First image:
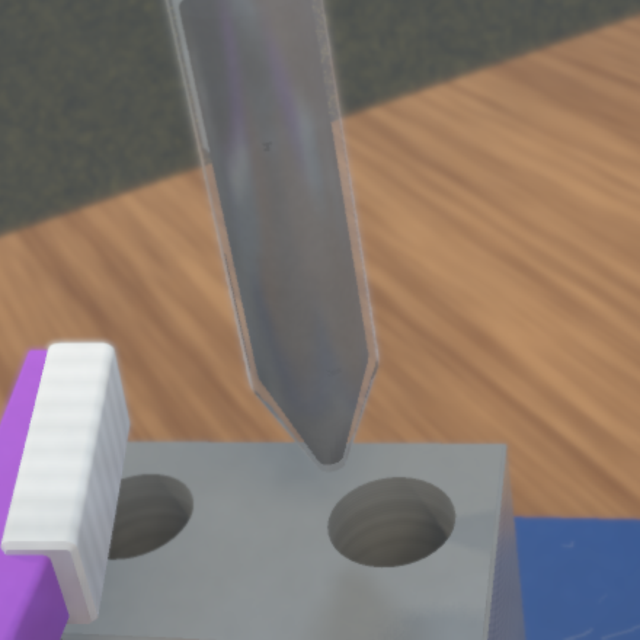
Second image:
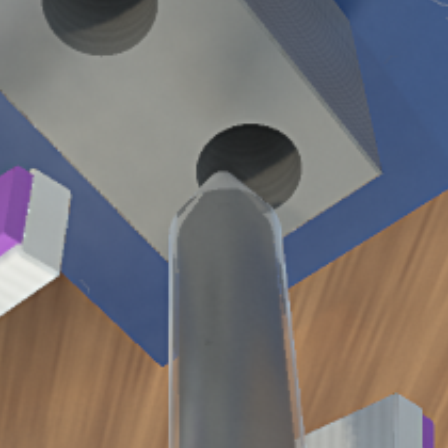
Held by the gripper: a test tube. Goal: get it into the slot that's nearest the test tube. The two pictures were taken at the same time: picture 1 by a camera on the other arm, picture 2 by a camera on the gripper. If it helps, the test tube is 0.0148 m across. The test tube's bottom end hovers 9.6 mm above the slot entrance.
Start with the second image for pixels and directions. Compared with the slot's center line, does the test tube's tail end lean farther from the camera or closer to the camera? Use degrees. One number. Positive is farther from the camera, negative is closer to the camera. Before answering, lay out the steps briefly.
If it were straight, the test tube would be seen about 32° from end-on
It's seen about 32° from end-on
Its tail end leans 32 - 32 = 0°
Answer: 0
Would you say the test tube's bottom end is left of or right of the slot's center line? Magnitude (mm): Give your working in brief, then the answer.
Tip at (222, 182), slot at (248, 171)
Gap along the axis ≈ 9.6 mm
Pushed straight in, it lands at (220, 146)
Its miss has a component of 26.9 px left
Scale that way ≈ 6.93 px/mm
Offset = 26.9 / 6.93 = 3.9 mm
Answer: left, 3.9 mm
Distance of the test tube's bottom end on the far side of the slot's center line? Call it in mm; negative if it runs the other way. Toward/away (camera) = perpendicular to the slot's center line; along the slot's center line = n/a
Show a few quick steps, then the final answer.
The second image: tip at (222, 182), slot at (248, 171)
The first image: tip at (331, 461), slot at (391, 520)
Let g be the gap along the axis, d the offset away from the second image's camera, and s the offset to the right in the second image
s ≈ -3.9 mm
In the second image it looks 1.2 mm out along the axis: 0.52 g + 0.85 d + 0.02 s = 1.2
In the first image it looks 7.7 mm out along the axis: 0.74 g - 0.5 d + 0.44 s = 7.7
Solving: g = 9.7 mm, d = -4.4 mm
Answer: -4.4
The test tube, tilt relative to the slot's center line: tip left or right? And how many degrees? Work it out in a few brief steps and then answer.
Tip at (222, 182)
50 mm back along its center line: (235, 424)
If it were straight, that would be at (235, 426)
The difference has a component of 0.7 px right
At about 9.04 px/mm, that's 0.7 / 9.04 = 0.1 mm
Its tail end leans asin(0.1 / 50) = 0° that way
Answer: 0 degrees
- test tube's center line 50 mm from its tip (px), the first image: (255, 59)
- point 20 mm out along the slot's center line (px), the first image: (369, 385)
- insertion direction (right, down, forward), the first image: [0.13, 0.87, 0.47]
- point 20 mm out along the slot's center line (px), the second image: (255, 250)
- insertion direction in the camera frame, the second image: [0.00, -0.69, 0.73]
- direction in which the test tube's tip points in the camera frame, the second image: [0.00, -0.68, 0.73]
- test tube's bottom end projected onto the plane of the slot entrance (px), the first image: (342, 523)
